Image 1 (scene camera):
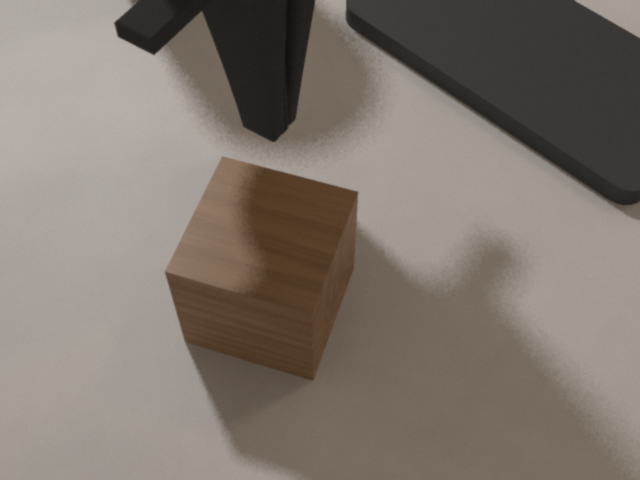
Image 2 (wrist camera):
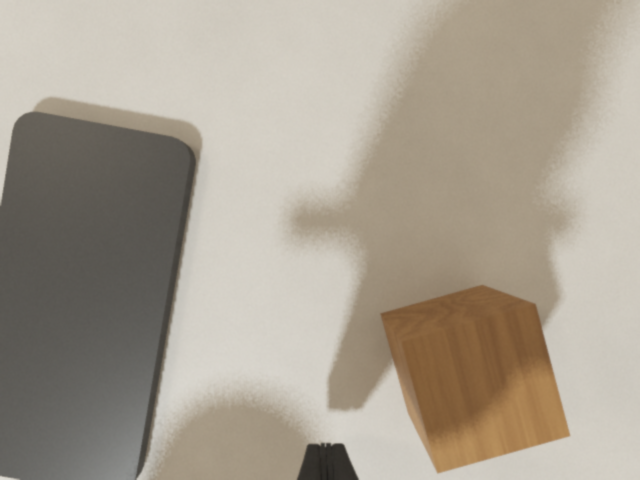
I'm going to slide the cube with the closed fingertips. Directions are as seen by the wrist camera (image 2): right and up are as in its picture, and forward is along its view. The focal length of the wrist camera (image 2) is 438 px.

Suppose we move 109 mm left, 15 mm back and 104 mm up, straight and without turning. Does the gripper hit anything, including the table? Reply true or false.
false

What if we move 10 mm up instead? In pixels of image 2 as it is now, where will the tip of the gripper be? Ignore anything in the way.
(325, 433)

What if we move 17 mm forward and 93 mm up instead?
(325, 221)

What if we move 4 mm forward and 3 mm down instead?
(325, 462)
